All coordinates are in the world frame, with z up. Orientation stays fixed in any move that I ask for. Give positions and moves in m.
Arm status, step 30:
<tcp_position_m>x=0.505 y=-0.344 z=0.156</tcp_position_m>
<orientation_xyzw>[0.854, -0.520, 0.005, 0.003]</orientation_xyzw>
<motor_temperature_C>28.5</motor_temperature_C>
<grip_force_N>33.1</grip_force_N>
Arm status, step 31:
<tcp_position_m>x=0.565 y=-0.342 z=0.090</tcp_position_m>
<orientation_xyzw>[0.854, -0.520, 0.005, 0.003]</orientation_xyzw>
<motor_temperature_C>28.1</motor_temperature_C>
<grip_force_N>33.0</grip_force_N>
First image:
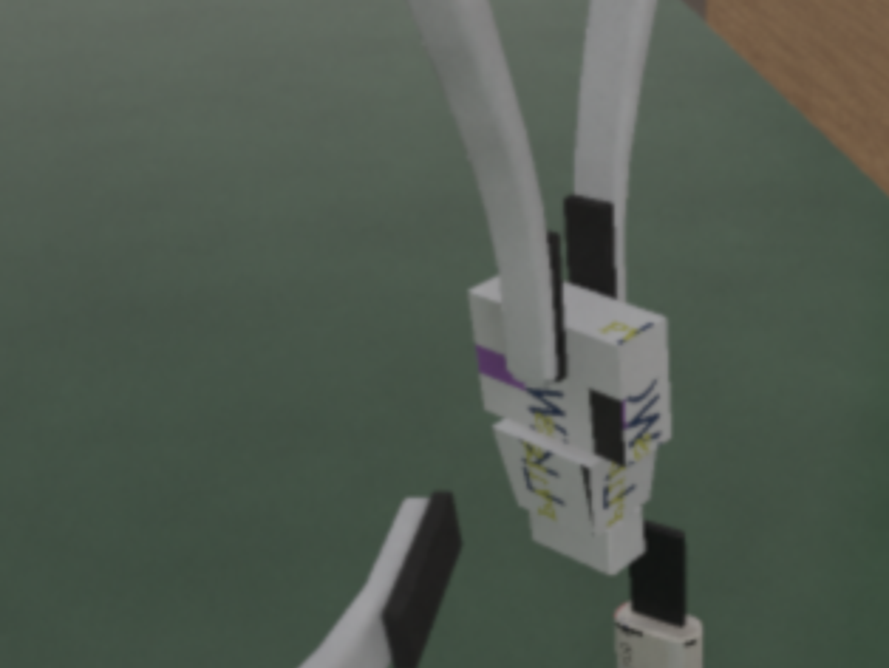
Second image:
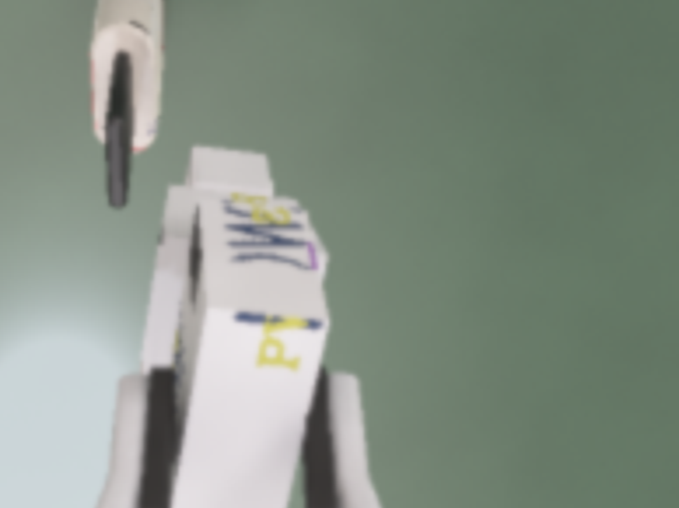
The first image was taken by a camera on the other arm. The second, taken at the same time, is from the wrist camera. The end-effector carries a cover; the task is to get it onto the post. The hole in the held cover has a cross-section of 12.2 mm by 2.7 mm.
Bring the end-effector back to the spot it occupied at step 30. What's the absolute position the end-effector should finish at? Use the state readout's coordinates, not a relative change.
x=0.505 y=-0.344 z=0.156
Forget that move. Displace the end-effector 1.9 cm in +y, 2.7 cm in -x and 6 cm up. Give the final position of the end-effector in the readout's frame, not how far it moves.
x=0.538 y=-0.323 z=0.150
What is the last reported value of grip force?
33.0 N
